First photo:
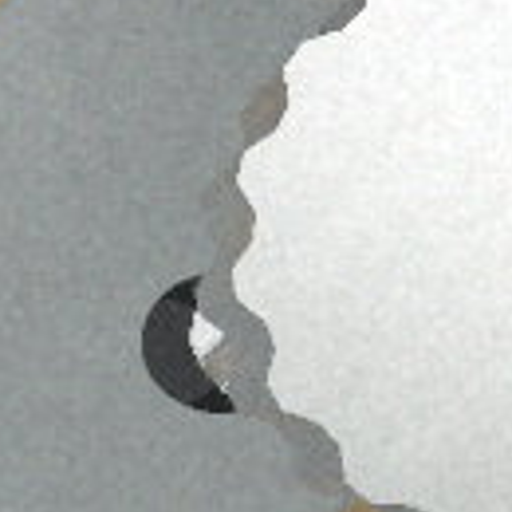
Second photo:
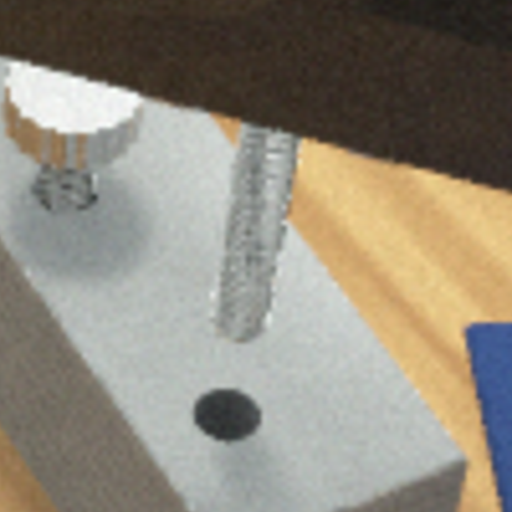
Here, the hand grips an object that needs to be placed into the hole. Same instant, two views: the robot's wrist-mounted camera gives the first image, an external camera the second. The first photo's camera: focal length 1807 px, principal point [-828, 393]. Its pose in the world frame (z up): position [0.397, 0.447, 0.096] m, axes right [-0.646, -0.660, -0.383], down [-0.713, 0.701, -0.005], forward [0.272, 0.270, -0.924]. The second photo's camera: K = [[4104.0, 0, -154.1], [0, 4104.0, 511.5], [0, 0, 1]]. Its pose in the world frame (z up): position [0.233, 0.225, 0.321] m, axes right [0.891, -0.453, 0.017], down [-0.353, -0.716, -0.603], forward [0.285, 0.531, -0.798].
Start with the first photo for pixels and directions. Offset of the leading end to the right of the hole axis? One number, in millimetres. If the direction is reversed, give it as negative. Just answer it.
-0.1
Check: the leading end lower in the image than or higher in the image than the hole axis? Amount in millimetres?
lower, 0.1 mm
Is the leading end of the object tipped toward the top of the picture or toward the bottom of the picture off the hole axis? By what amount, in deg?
down, 1°
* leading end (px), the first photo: [272, 334]
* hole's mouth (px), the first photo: [221, 342]
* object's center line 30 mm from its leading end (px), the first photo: [482, 277]
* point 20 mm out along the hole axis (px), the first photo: [301, 326]
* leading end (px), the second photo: [239, 320]
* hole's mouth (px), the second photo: [227, 414]
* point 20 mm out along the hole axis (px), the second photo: [245, 287]
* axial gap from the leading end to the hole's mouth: 14.7 mm
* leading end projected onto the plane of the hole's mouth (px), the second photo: [226, 413]
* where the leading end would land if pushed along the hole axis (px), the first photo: [218, 345]
